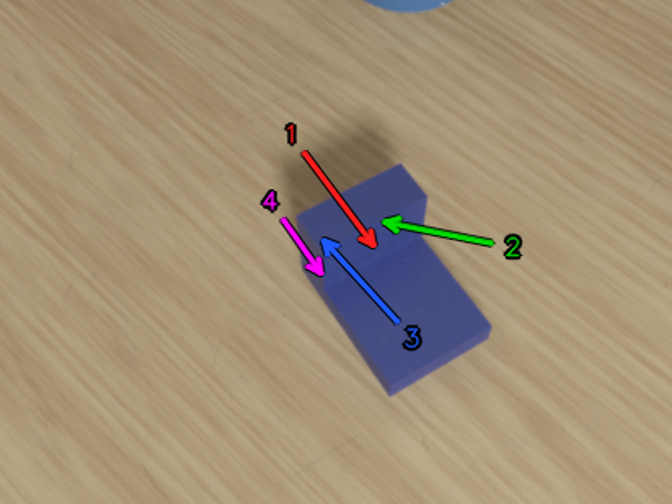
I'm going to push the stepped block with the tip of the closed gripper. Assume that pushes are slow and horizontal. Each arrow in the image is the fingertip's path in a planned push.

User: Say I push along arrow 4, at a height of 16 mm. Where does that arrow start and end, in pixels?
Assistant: From [283, 219] to [320, 273]

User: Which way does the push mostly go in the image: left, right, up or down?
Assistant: down

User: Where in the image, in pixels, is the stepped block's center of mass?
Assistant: [380, 268]

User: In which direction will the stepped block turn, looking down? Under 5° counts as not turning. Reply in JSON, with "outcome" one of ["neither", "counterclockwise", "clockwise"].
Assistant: {"outcome": "counterclockwise"}
